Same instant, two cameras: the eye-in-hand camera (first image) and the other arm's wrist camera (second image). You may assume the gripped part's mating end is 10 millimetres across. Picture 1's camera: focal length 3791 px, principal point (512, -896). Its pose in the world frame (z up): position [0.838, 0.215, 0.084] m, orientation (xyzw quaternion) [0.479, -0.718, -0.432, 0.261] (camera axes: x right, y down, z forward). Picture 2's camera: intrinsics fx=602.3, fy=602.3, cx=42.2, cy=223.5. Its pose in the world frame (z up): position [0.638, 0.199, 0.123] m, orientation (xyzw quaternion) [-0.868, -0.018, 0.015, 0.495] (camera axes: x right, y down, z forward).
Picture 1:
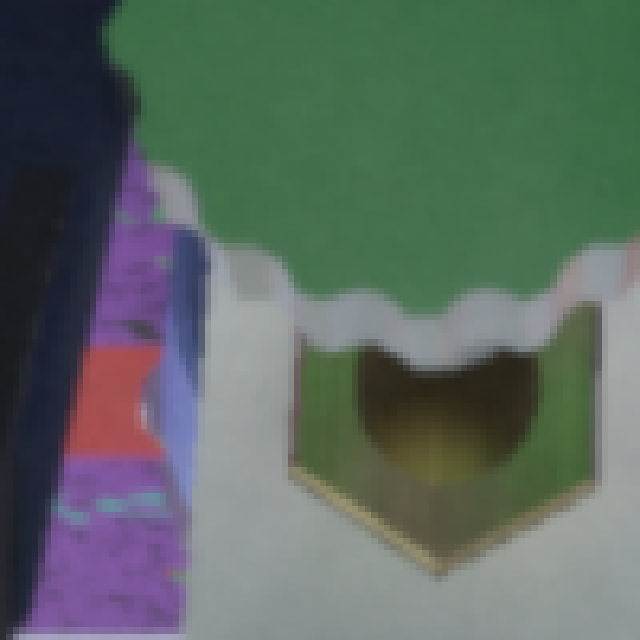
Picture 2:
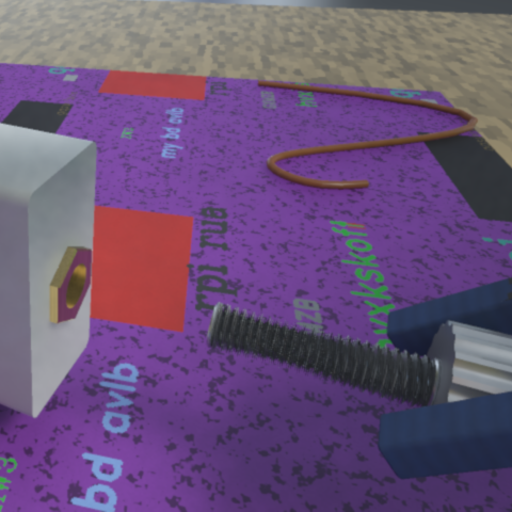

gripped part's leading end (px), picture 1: (442, 265)
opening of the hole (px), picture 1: (447, 384)
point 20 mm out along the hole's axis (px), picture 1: (455, 307)
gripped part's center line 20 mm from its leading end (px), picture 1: (437, 168)
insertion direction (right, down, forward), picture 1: [-0.03, 0.49, 0.87]
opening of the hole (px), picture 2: (76, 285)
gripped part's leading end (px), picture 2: (212, 324)
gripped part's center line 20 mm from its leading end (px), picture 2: (316, 353)
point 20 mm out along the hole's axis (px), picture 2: (161, 312)
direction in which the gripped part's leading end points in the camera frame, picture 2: [-0.89, -0.21, 0.40]
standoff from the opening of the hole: 3.05 cm
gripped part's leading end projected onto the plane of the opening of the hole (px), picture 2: (77, 283)
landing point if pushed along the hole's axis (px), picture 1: (432, 387)
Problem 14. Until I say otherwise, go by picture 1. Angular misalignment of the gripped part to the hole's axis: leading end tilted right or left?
right
